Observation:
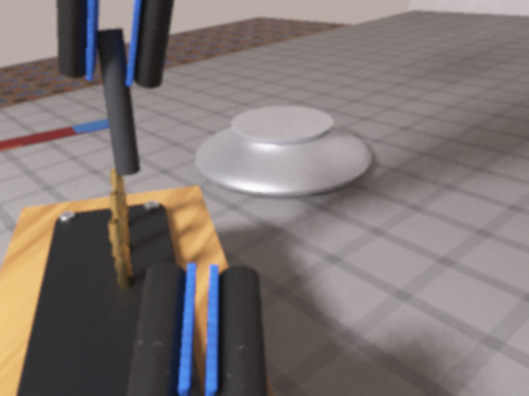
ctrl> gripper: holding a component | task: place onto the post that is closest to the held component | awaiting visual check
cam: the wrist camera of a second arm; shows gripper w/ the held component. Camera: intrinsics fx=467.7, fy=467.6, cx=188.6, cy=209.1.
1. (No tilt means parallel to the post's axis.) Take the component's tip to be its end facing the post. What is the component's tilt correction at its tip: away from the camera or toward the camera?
The tip needs 5° away from the camera.

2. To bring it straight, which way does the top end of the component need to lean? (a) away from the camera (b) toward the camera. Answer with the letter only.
b

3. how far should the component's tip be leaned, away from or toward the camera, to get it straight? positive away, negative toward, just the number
+5°

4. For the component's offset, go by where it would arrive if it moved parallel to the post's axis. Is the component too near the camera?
Yes

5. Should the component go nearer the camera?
No

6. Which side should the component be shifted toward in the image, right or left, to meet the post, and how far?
Left, 4 mm

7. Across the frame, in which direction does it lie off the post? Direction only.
right
